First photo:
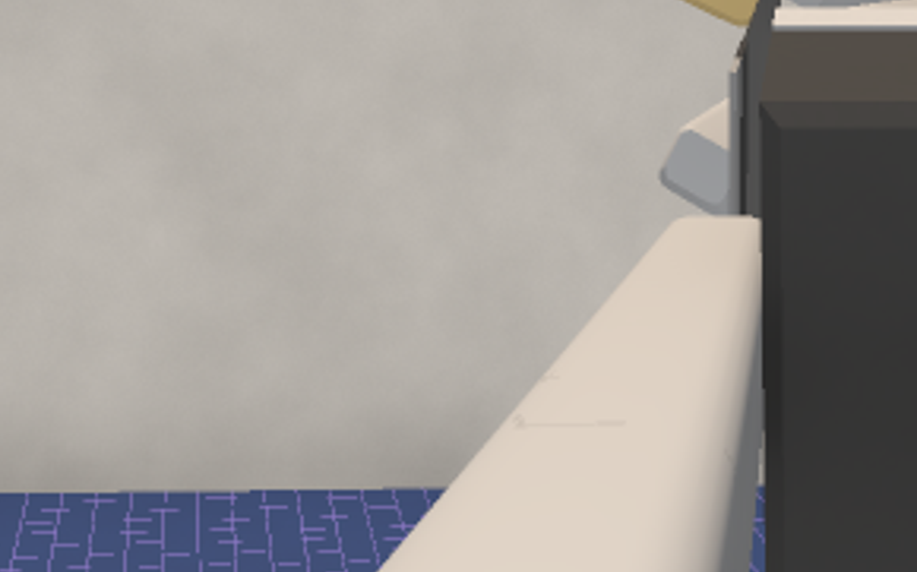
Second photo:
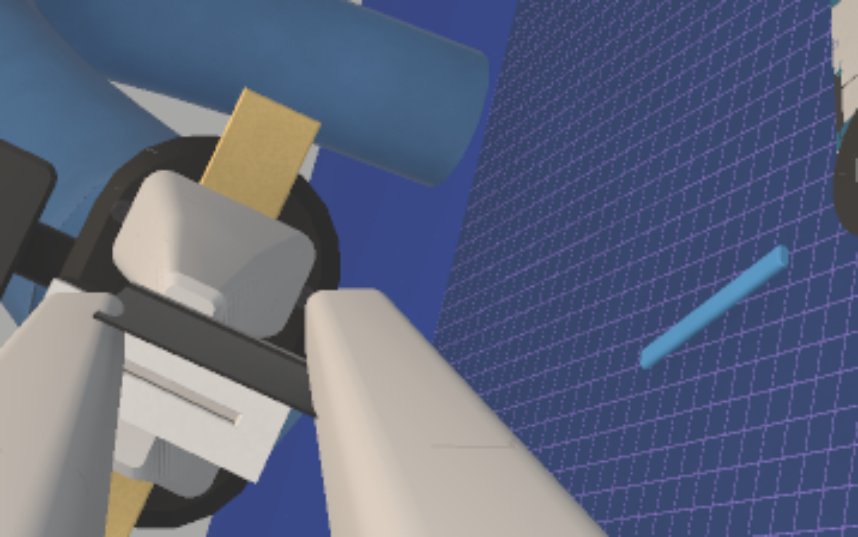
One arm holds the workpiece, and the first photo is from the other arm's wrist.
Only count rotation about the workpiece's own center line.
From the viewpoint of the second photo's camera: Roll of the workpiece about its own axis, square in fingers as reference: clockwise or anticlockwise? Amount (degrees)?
25° clockwise
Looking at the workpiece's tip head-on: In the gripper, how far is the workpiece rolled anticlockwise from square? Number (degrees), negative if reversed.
25
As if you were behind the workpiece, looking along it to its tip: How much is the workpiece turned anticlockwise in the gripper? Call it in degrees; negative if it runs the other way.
-25
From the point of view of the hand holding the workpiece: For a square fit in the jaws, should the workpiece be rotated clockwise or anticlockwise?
Anticlockwise
